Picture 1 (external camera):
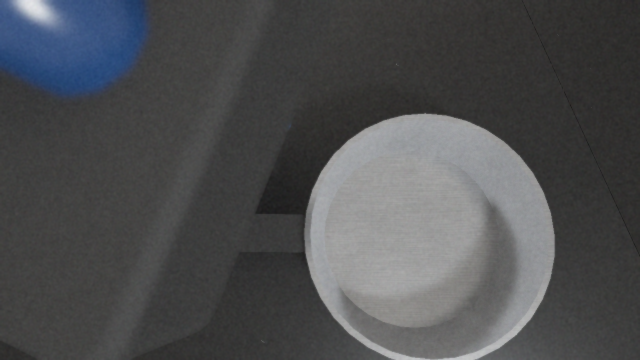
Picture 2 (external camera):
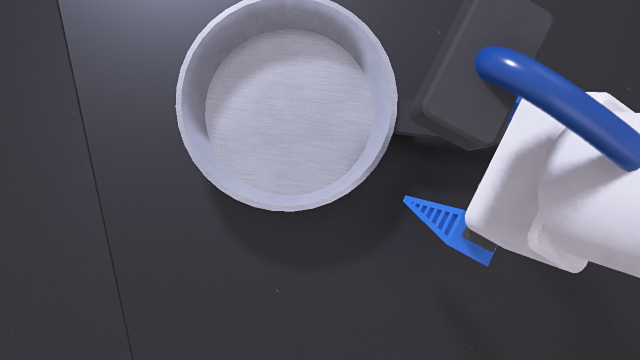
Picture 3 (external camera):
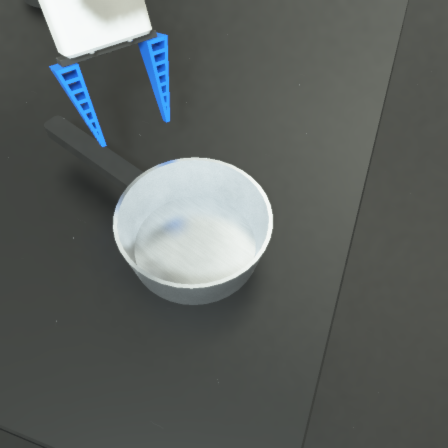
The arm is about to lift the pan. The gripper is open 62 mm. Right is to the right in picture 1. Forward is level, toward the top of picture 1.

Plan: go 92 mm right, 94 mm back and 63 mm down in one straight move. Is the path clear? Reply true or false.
true
